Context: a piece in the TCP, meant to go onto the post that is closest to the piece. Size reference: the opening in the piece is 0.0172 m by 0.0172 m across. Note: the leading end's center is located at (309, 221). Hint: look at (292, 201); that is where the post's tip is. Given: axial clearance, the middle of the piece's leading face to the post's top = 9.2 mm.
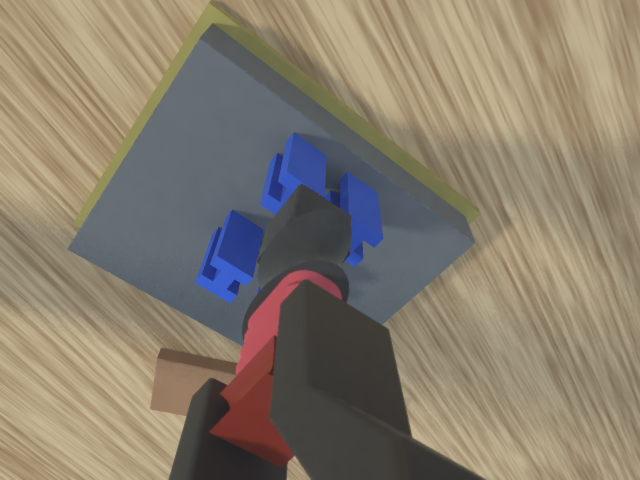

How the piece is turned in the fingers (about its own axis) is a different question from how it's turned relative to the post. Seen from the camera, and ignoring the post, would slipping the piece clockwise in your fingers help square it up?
Yes
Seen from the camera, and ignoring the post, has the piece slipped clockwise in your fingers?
No
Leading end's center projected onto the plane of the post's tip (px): (310, 208)
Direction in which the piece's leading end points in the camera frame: [0.07, -0.55, 0.83]
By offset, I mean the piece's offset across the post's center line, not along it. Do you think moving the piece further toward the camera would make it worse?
No
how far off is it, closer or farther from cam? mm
farther, 2 mm
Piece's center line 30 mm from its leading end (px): (299, 276)
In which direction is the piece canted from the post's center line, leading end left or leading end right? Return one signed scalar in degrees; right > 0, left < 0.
3
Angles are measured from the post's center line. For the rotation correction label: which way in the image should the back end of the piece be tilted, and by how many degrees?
Right, 3°
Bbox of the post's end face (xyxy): [262, 171, 321, 228]
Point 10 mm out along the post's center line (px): (289, 215)
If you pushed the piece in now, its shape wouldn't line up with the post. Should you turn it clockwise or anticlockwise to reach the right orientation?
Turn it clockwise.
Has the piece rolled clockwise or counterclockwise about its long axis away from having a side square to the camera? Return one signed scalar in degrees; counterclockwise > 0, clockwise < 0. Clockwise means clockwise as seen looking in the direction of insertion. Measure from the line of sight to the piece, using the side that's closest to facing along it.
-26
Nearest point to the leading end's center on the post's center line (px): (290, 214)
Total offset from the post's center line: 7 mm
